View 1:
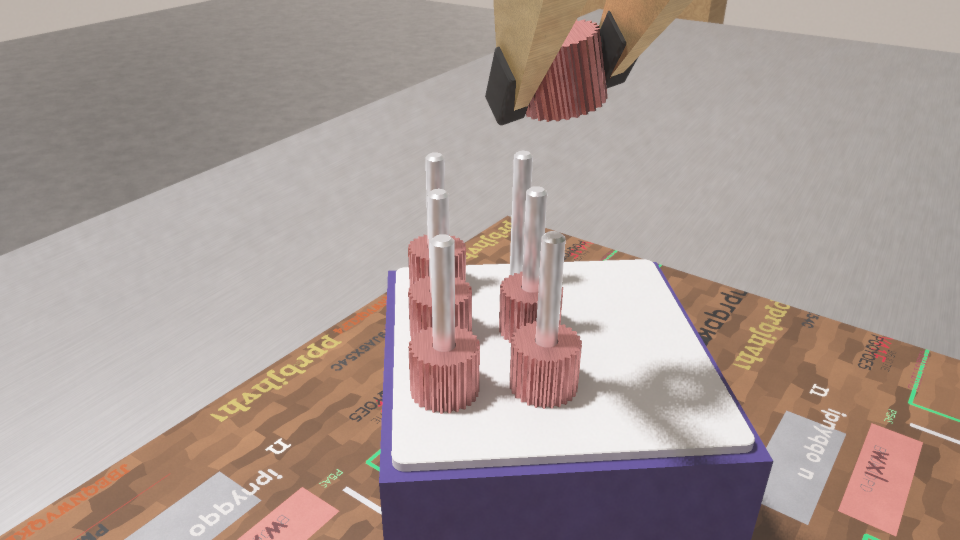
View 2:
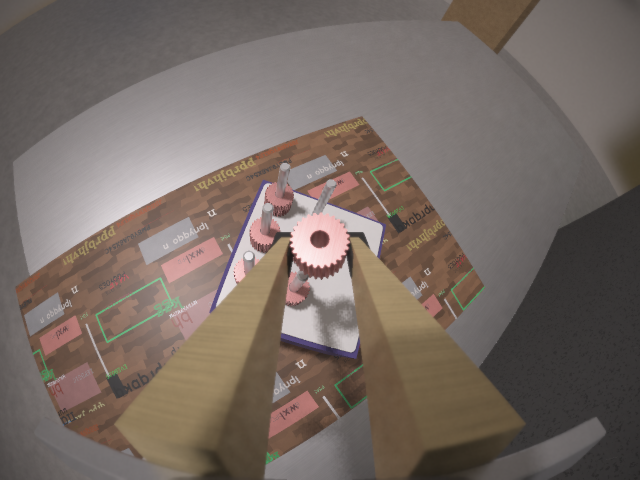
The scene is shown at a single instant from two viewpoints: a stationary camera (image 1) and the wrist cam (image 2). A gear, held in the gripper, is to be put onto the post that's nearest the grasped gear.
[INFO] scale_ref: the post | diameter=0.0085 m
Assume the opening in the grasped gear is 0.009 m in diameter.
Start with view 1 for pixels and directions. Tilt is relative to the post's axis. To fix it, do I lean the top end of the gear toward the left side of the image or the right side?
Right side
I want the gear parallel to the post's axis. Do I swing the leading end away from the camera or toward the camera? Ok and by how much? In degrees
Toward, 5.1 degrees
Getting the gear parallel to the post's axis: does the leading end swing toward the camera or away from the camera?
Toward
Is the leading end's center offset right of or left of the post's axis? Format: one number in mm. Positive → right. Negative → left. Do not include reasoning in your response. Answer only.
0.7
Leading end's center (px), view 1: [565, 103]
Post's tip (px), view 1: [553, 234]
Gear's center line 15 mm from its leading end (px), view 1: [558, 57]
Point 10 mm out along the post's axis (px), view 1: [555, 209]
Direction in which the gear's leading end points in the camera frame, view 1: [0.20, 0.81, 0.55]
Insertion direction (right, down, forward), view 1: [-0.01, 0.86, 0.50]
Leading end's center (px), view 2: [319, 254]
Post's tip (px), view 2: [303, 274]
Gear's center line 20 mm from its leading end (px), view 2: [319, 241]
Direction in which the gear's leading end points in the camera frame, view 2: [0.00, 0.37, 0.93]
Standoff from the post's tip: 47.3 mm
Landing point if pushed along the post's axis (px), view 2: [304, 274]
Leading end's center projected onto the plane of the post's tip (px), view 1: [555, 234]
